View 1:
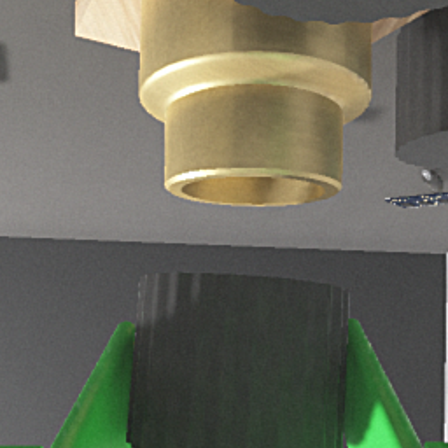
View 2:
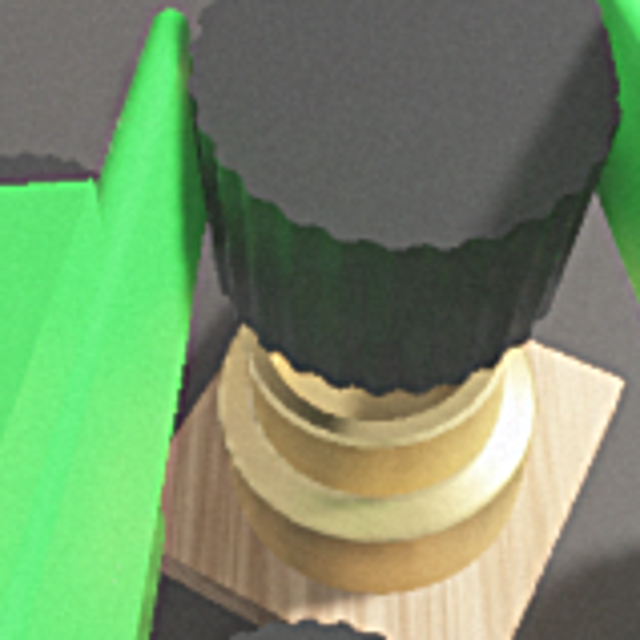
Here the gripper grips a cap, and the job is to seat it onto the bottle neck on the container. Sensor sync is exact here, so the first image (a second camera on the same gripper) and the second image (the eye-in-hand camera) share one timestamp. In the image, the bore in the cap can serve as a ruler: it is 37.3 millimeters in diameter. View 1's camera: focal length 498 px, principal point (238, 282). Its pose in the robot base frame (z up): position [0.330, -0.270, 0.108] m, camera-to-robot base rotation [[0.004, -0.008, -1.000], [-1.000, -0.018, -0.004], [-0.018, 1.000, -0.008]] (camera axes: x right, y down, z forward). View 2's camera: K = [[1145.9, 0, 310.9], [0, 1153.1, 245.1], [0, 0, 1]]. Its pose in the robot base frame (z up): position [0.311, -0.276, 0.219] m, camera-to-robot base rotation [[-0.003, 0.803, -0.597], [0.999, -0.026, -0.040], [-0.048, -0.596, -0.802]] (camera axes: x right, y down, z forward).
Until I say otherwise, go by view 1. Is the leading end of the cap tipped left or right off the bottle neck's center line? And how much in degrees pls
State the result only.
2.8° right

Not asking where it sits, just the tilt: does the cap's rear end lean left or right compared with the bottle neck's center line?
Left

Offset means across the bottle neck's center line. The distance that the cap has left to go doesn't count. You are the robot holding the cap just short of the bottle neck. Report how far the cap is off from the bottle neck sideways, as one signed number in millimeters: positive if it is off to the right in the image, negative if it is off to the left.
-1.4 mm

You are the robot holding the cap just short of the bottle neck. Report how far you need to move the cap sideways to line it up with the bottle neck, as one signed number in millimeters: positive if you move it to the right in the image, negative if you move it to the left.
+1.4 mm

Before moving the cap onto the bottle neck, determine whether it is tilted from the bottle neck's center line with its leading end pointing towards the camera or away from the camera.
Away

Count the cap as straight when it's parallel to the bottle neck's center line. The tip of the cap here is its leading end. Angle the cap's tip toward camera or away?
toward
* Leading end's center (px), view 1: (244, 286)
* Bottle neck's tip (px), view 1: (252, 192)
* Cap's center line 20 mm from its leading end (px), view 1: (237, 384)
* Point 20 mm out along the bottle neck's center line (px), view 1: (251, 289)
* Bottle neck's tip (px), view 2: (375, 322)
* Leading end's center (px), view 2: (386, 234)
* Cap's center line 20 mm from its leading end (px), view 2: (397, 133)
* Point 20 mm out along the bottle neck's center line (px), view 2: (375, 232)
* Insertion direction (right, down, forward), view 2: [0.05, 0.60, 0.80]
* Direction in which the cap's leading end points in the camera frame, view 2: [0.00, 0.52, 0.85]
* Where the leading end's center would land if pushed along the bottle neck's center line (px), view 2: (386, 321)
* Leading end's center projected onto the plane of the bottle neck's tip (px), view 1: (246, 192)

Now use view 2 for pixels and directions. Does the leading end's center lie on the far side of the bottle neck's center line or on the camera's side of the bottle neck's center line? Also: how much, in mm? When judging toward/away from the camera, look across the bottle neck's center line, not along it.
0.2 mm to the far side
